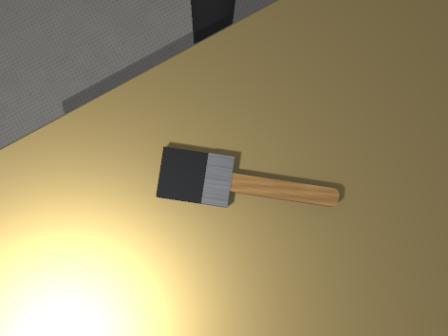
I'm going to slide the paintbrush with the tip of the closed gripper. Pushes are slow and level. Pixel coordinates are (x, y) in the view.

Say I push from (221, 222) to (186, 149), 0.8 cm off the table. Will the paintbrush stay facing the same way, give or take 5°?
No
